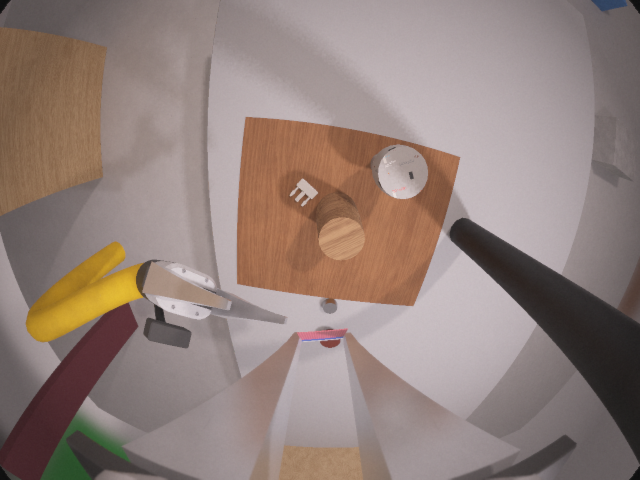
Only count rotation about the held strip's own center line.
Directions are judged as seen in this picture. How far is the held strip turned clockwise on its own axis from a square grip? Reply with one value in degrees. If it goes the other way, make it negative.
-5
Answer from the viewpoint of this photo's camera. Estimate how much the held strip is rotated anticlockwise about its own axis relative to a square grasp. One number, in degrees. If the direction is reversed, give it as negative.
5
